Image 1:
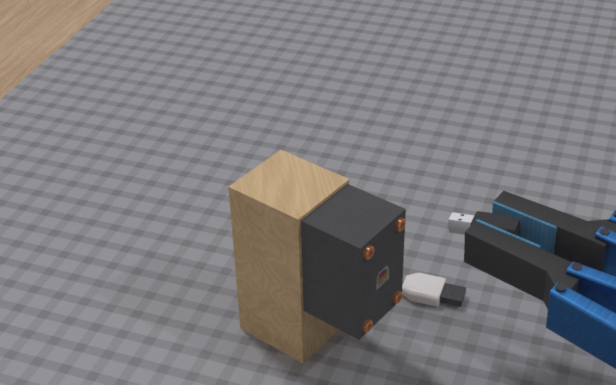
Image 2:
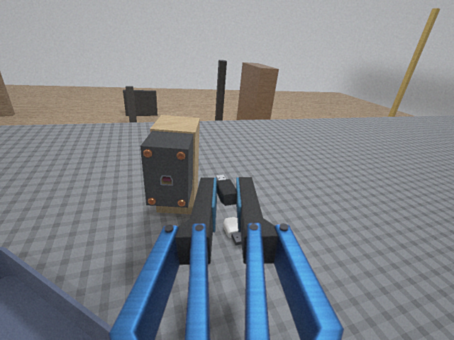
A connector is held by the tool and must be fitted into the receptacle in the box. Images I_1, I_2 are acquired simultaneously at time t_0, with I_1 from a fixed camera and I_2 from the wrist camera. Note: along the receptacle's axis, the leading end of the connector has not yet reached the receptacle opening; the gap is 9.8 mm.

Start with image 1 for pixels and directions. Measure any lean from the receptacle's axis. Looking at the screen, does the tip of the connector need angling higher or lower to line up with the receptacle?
Higher

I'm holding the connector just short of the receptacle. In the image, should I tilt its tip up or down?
Up

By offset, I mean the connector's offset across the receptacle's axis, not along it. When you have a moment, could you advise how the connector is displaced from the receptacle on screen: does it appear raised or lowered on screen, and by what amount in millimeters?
Raised, 37.7 mm

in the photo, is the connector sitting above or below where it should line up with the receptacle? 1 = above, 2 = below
1

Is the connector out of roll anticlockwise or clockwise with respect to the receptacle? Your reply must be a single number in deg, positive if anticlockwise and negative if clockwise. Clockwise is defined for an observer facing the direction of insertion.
5

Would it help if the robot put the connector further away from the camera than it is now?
No

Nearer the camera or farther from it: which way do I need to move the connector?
Nearer the camera.
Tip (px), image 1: [450, 221]
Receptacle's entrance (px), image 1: [382, 276]
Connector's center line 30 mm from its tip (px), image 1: [510, 230]
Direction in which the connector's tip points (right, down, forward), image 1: [-0.89, -0.13, 0.44]
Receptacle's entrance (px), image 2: [166, 180]
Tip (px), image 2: [220, 179]
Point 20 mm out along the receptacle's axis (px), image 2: [160, 194]
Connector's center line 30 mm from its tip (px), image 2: [229, 197]
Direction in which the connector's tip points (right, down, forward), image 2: [-0.25, -0.37, 0.90]
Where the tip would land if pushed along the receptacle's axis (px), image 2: [220, 173]
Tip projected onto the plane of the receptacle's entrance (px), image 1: [433, 214]
